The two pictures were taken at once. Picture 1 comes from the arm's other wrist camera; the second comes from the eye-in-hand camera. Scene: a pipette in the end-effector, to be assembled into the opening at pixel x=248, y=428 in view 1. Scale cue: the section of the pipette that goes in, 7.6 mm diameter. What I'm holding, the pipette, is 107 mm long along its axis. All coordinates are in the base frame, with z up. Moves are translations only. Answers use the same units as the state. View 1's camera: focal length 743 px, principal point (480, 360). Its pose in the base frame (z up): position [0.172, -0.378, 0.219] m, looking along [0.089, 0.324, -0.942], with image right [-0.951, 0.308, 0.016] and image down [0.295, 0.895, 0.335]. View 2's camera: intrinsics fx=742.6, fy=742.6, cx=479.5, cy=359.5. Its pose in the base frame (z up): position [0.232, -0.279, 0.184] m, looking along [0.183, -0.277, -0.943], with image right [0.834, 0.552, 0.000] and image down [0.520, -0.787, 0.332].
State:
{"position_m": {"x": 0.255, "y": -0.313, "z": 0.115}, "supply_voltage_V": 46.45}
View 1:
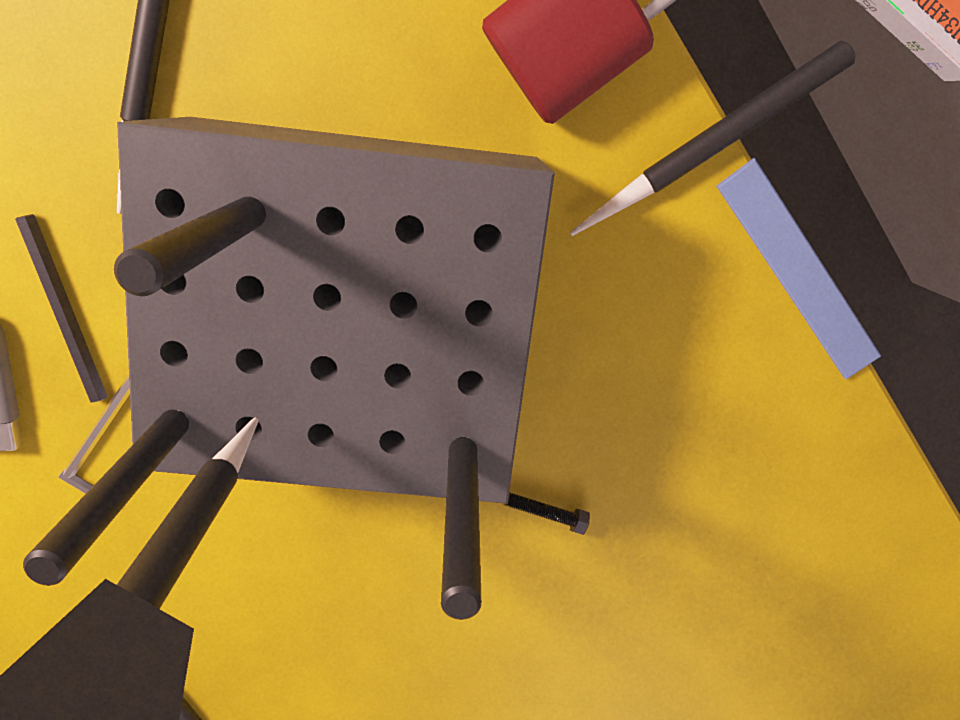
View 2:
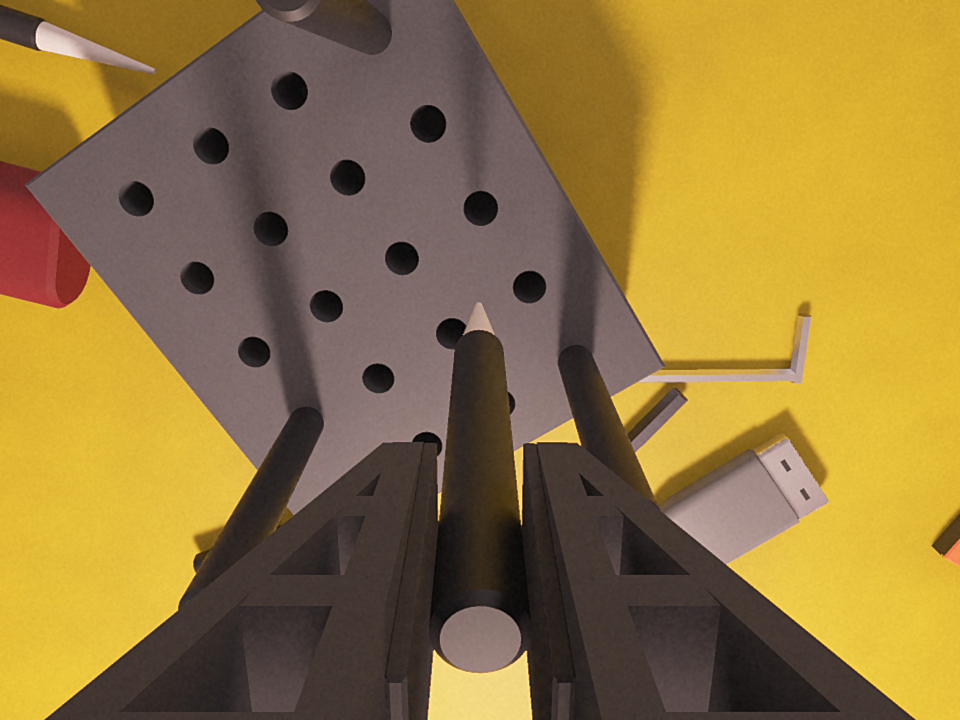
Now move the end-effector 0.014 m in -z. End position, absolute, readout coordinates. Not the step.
{"x": 0.255, "y": -0.313, "z": 0.101}
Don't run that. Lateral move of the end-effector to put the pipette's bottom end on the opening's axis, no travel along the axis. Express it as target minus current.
{"x": 0.010, "y": 0.007, "z": 0.000}
